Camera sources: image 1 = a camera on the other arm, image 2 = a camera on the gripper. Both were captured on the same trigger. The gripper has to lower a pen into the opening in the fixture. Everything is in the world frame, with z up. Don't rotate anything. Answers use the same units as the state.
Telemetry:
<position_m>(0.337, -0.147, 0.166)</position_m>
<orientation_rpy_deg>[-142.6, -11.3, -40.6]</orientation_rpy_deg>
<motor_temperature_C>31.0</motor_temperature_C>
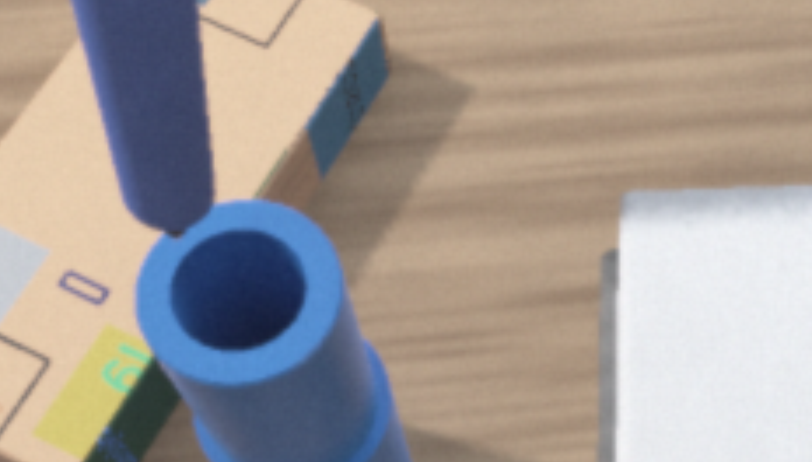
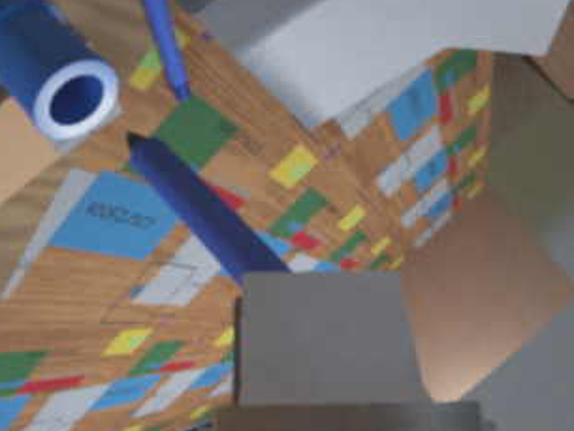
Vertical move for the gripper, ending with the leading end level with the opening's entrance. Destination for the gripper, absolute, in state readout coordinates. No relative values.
(0.337, -0.147, 0.147)

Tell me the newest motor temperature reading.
31.0 C
